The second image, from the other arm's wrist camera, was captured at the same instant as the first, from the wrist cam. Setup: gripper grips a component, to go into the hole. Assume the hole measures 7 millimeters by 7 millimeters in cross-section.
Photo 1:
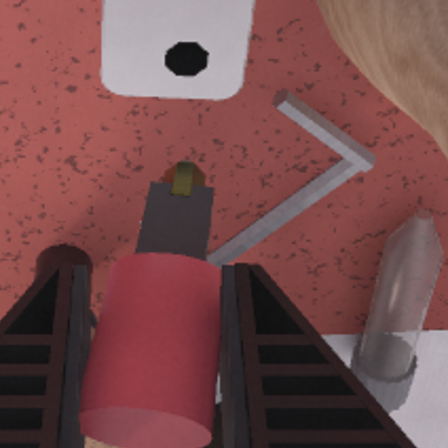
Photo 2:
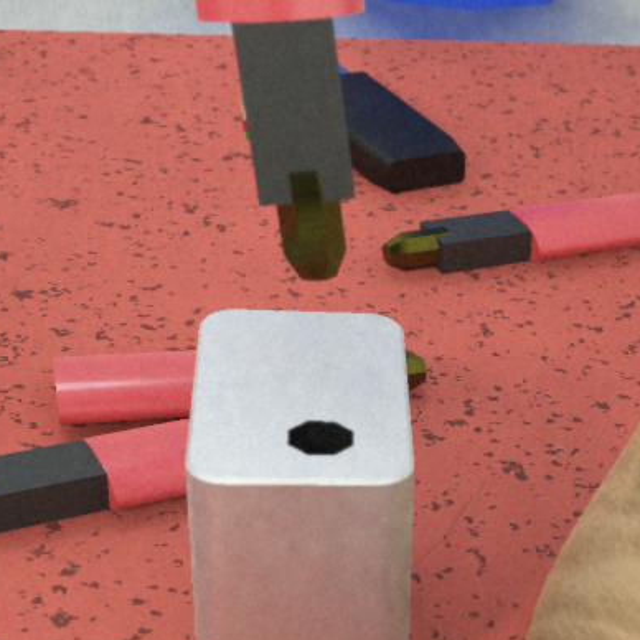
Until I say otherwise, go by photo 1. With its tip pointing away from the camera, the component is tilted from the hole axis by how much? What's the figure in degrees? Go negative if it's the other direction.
10.9
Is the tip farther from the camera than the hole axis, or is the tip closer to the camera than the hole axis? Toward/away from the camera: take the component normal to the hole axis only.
Farther
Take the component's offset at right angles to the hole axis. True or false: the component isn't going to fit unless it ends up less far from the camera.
True
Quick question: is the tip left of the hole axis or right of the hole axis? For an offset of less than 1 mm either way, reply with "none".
none
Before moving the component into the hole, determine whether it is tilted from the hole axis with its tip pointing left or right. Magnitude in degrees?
6.1° right
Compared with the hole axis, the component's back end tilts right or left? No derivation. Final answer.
Left
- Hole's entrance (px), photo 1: [186, 59]
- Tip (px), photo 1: [186, 170]
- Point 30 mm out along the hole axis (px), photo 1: [190, 187]
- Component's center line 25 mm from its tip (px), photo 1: [168, 272]
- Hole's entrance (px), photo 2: [320, 437]
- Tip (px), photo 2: [318, 275]
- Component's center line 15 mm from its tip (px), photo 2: [297, 125]
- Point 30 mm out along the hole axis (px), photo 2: [318, 181]
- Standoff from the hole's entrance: 21.8 mm
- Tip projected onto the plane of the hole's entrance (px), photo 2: [320, 459]
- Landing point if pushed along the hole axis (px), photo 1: [184, 80]
